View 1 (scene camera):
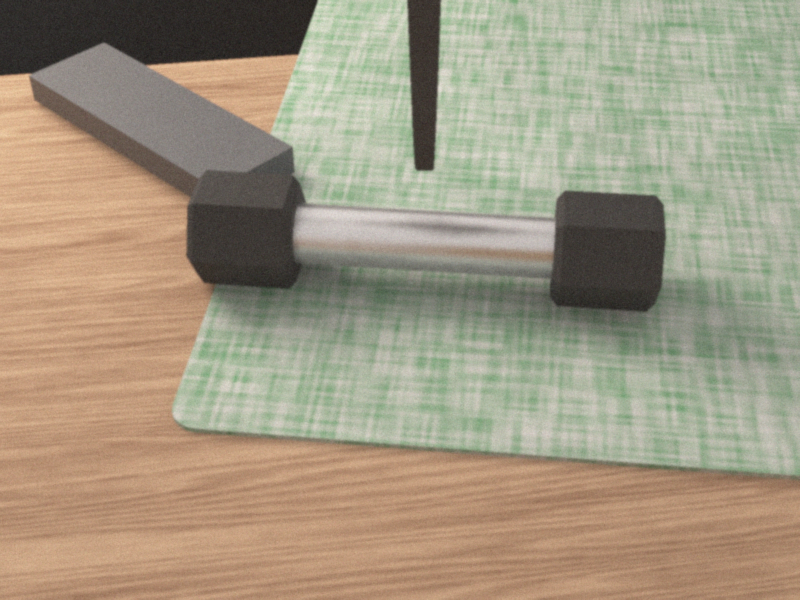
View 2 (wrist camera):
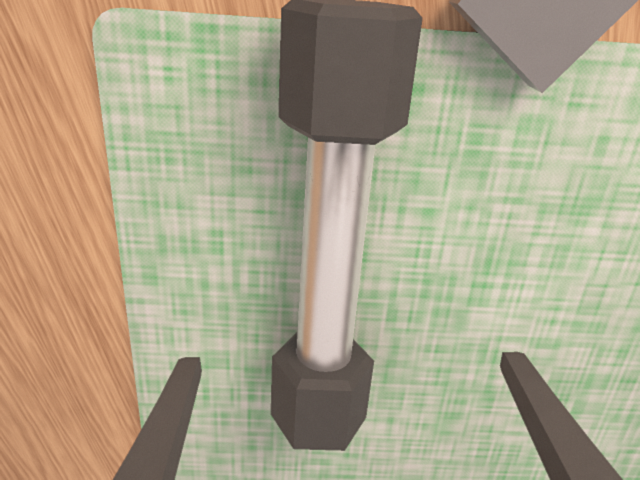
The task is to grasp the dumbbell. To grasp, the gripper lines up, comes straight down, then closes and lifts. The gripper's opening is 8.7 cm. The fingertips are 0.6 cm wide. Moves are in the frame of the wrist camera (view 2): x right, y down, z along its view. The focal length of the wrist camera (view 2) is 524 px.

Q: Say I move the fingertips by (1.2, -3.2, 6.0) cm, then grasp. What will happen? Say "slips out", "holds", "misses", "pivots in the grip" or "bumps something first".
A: holds
